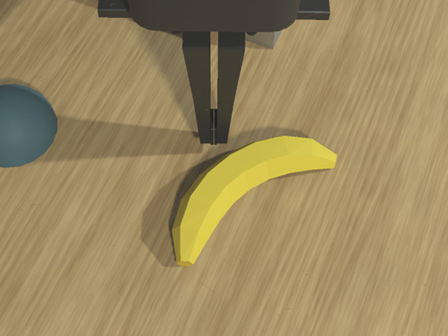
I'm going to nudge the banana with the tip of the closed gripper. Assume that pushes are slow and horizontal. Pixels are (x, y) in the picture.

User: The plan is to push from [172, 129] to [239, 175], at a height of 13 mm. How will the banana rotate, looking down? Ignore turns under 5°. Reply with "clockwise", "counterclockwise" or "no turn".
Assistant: no turn
